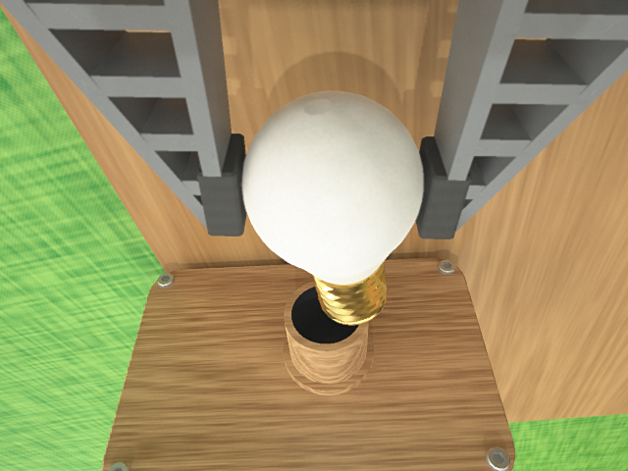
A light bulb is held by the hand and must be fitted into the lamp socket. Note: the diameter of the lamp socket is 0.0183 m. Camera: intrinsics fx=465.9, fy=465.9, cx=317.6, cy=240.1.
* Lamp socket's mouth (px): [326, 312]
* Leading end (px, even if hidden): [353, 297]
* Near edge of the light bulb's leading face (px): [354, 324]
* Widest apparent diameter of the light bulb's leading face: 62 px
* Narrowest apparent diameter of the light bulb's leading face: 50 px
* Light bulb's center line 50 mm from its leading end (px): [322, 129]
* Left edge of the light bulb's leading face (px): [323, 300]
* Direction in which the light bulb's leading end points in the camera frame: [0.16, 0.67, 0.73]
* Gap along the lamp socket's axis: 6 mm
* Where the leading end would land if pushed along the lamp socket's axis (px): [353, 311]

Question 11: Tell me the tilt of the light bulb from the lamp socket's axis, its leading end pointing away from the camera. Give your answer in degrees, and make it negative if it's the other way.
0

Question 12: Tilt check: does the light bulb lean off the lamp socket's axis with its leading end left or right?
Right

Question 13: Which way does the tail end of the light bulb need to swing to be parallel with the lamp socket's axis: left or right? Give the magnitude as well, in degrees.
Right, 7 deg
